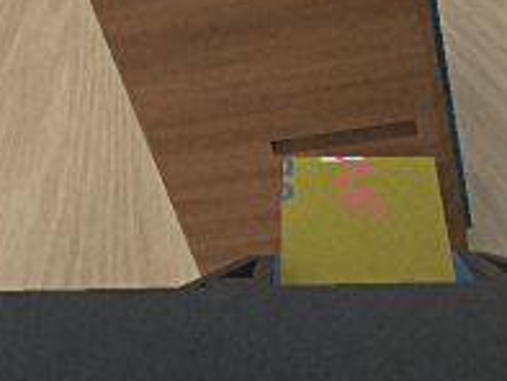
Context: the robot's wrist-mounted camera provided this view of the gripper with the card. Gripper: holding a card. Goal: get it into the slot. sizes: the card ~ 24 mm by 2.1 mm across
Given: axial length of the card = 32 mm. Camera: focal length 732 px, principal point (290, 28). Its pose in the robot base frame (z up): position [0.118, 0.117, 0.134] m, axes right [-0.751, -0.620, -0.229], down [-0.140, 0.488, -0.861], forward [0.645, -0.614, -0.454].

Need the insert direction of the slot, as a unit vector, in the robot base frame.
[0.58, -0.81, 0.00]
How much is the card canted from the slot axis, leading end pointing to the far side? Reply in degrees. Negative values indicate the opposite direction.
-12
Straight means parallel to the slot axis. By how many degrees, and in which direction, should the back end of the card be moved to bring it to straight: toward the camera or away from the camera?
12°, toward the camera
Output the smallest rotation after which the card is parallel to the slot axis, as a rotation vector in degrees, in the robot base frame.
[10, 7, -1]
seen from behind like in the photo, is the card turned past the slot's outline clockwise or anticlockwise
clockwise
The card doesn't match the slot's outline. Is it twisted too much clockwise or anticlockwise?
clockwise
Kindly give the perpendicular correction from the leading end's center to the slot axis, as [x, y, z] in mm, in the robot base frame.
[2.1, 1.5, -1.0]
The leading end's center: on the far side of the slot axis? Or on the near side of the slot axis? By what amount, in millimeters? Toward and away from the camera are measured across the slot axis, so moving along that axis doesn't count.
1.5 mm to the near side
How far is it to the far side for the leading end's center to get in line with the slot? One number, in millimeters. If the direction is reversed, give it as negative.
1.5
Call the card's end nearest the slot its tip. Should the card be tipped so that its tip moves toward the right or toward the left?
Its tip should move toward the right.
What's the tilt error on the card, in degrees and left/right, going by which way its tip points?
3° left
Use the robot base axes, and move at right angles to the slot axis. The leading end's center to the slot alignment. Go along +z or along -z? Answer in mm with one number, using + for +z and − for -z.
-1.0
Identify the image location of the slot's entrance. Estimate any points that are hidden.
(343, 138)
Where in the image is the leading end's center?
(357, 160)
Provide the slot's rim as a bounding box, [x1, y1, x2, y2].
[270, 119, 418, 156]
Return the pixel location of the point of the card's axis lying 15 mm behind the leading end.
(364, 242)
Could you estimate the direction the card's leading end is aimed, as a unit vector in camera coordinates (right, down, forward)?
[0.01, -0.65, 0.76]
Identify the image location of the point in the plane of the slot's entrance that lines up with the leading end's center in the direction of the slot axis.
(357, 131)
